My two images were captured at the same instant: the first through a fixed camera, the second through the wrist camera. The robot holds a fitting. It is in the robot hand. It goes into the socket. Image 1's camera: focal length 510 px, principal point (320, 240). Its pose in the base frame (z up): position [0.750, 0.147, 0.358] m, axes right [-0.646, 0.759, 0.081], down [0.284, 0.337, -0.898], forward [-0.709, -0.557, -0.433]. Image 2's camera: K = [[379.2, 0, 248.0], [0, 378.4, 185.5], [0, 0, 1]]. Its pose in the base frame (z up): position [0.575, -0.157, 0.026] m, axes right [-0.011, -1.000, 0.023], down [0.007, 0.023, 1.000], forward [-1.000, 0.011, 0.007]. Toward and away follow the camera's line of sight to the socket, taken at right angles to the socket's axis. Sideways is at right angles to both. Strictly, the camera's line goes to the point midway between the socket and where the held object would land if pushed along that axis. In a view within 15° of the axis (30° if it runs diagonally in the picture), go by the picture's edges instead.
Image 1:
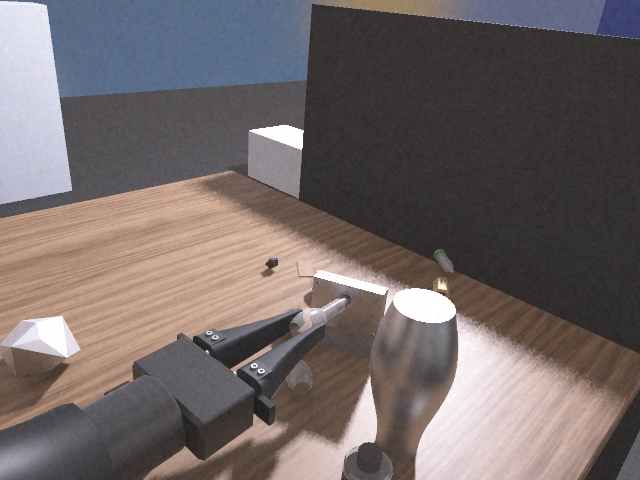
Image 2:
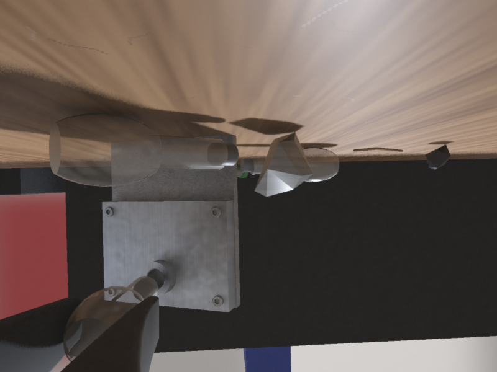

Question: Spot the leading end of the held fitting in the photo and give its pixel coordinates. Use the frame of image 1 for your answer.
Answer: (344, 302)

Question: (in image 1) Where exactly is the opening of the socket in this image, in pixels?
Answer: (344, 301)

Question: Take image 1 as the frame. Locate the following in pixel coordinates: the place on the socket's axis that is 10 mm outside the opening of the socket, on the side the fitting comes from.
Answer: (341, 306)

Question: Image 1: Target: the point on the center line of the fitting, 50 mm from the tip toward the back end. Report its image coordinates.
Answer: (311, 321)

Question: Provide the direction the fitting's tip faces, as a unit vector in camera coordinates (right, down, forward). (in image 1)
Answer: [0.65, -0.29, 0.70]

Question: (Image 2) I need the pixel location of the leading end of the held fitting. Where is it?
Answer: (148, 285)

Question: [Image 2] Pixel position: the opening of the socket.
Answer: (155, 279)

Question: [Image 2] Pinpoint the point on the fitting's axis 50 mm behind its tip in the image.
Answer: (114, 320)

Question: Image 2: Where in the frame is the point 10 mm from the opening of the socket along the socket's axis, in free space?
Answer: (143, 284)

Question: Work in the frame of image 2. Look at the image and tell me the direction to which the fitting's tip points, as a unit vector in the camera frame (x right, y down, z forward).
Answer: [0.00, 0.00, 1.00]

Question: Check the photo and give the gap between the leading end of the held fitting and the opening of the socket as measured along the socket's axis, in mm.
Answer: 5 mm

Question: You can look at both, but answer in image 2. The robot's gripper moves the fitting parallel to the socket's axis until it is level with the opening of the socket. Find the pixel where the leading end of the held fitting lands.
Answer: (153, 283)

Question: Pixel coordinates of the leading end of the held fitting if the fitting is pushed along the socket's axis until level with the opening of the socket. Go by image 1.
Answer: (345, 299)

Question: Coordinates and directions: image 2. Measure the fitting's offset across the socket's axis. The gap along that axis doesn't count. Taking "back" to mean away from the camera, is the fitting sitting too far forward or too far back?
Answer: too far back

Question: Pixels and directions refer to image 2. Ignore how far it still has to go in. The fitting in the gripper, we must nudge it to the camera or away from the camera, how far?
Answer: To the camera, 2 mm.

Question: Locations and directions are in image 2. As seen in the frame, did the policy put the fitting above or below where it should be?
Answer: Below

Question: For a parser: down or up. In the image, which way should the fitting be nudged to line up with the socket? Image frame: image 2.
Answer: up

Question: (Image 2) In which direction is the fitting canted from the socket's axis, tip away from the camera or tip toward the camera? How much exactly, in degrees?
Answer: Away, 17.9°

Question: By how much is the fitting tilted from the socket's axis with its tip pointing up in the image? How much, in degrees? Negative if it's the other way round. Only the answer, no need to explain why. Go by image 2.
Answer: 7.3

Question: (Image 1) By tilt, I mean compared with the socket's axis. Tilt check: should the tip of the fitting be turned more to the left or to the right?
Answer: left

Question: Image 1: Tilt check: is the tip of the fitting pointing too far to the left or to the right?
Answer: right
